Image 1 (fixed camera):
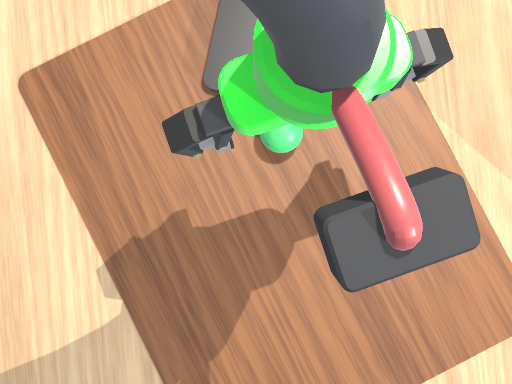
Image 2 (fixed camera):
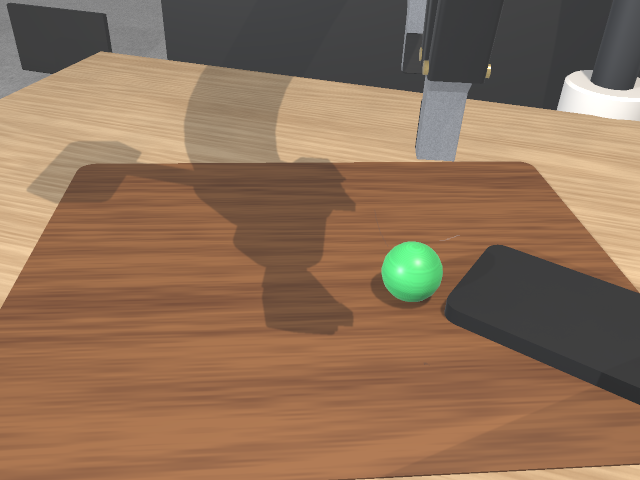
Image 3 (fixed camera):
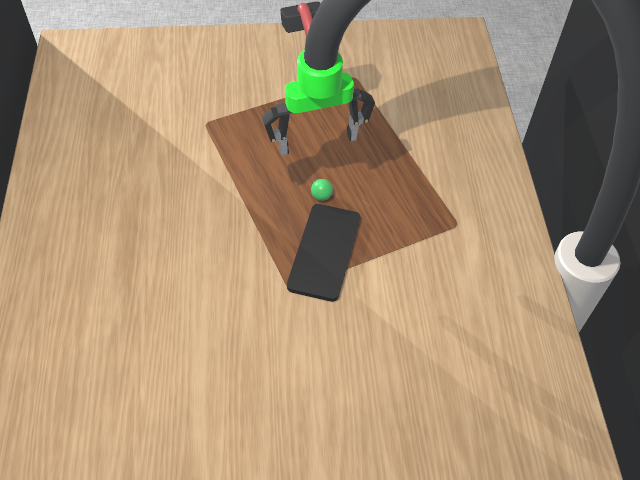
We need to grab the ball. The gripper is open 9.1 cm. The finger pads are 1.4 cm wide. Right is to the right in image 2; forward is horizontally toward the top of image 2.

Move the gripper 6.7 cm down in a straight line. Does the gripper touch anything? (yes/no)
no
